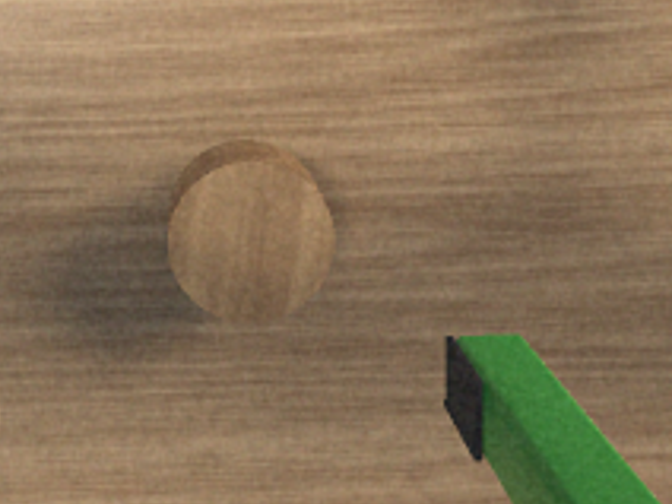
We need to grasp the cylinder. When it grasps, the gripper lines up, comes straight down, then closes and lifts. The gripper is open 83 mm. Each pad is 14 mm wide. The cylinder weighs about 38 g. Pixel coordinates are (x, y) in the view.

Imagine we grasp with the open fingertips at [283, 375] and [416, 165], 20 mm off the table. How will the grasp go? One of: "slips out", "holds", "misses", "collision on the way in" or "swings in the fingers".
misses
